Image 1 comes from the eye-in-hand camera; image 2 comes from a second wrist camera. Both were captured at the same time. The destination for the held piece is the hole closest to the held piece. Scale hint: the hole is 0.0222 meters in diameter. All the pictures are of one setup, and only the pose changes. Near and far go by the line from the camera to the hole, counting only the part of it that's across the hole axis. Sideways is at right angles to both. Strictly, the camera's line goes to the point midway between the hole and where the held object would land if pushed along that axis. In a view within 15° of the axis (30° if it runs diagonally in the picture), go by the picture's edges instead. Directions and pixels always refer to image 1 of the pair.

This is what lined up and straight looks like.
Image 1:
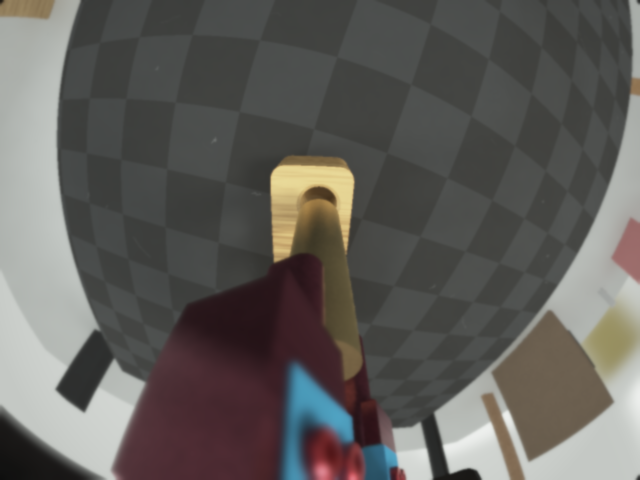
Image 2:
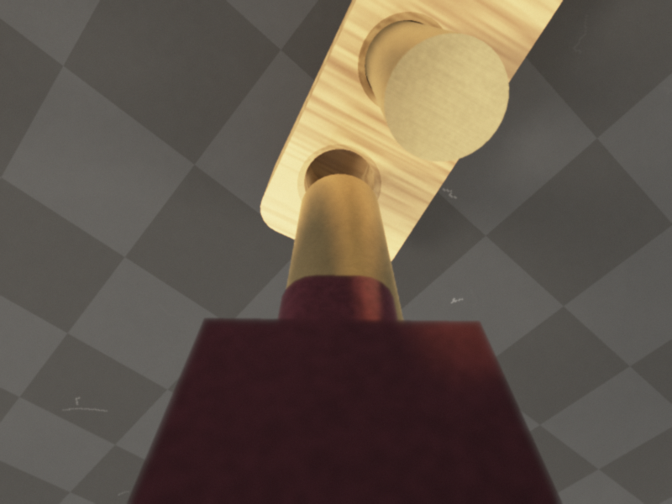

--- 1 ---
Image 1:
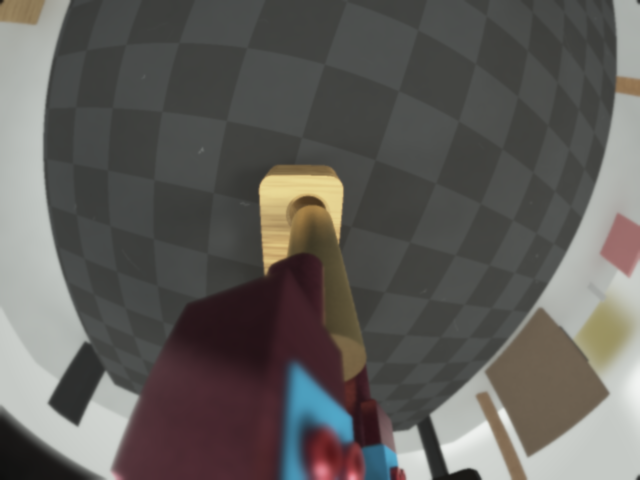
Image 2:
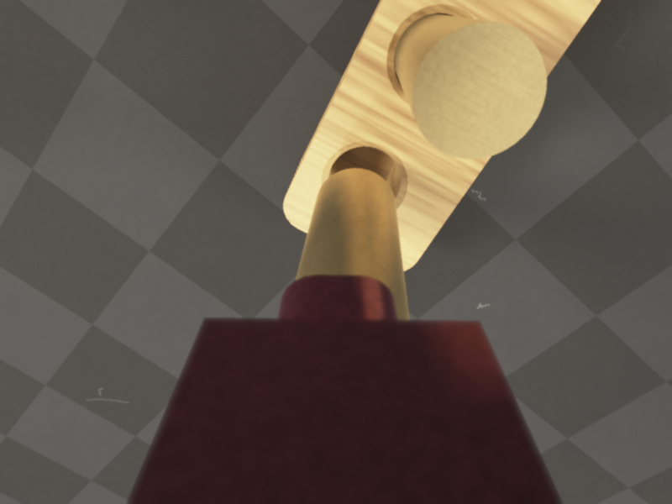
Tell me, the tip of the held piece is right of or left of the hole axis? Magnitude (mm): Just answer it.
2.0 mm right

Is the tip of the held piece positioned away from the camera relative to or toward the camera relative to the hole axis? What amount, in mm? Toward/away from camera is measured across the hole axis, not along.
0.9 mm toward

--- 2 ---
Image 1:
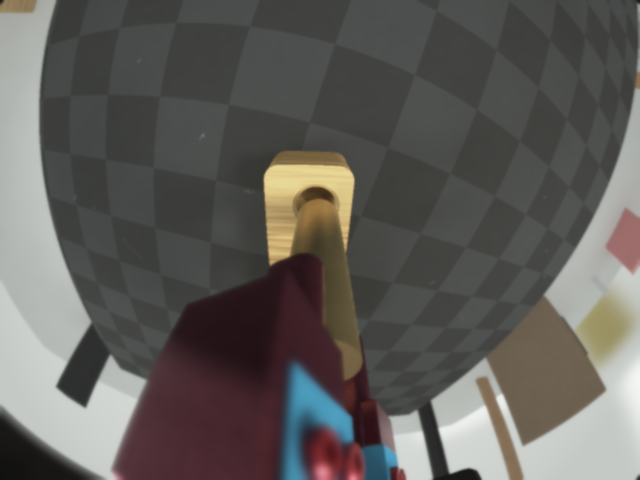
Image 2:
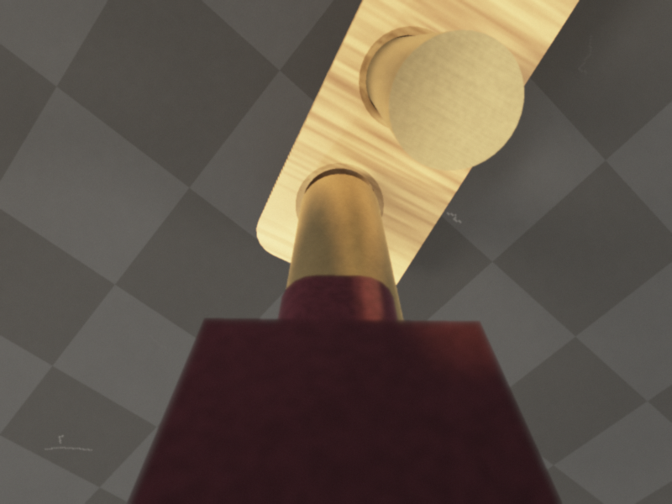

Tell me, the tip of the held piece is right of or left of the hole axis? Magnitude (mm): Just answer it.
0.9 mm right

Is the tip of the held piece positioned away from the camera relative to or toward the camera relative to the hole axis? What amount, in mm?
2.0 mm away

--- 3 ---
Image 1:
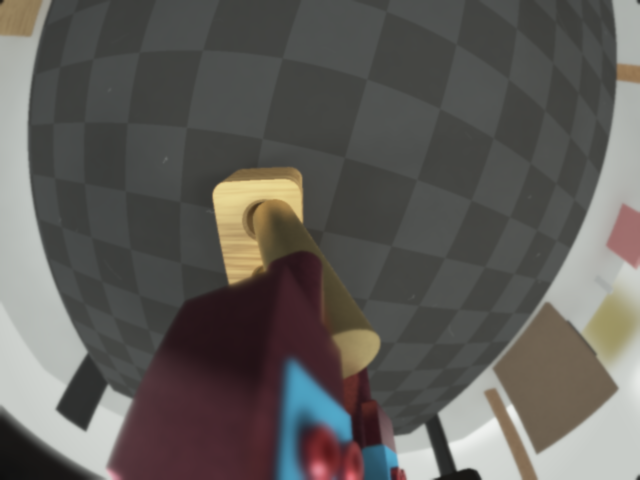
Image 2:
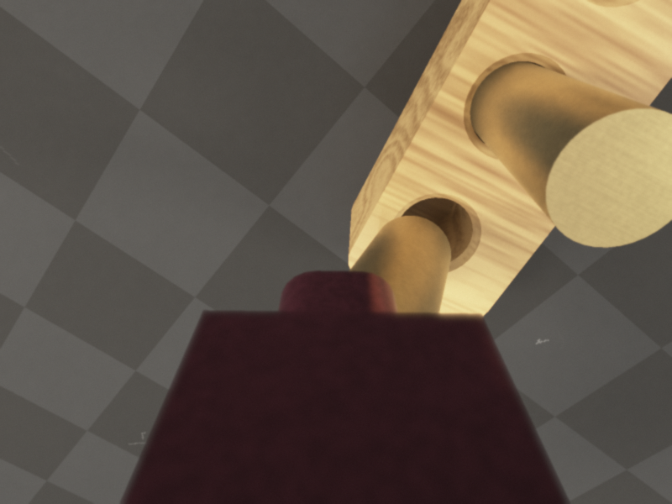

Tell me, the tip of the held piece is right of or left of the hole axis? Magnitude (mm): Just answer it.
3.7 mm right

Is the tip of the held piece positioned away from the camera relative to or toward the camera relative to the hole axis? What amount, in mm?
6.6 mm toward
